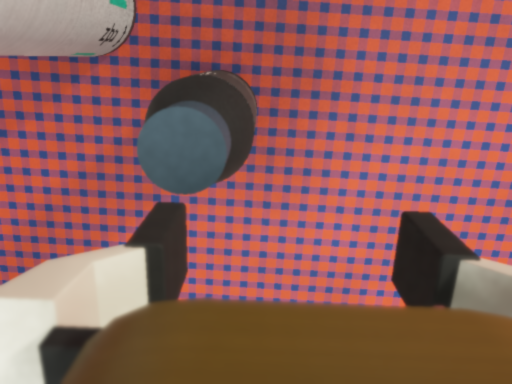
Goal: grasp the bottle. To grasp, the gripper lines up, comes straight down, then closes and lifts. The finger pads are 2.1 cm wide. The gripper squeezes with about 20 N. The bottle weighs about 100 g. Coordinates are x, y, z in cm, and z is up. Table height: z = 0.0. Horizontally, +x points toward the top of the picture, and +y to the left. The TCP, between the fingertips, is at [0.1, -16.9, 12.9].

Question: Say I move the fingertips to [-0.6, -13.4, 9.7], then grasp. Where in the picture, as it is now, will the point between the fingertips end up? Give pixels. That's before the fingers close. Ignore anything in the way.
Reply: [193, 222]

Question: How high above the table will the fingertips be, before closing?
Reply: 9.7 cm

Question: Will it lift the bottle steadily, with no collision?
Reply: No.

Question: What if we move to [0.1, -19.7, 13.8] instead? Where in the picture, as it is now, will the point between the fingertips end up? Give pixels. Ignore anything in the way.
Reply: [393, 258]

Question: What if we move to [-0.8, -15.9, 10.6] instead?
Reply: [257, 238]

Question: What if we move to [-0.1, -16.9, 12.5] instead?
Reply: [290, 243]

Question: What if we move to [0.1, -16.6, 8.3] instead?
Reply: [275, 194]
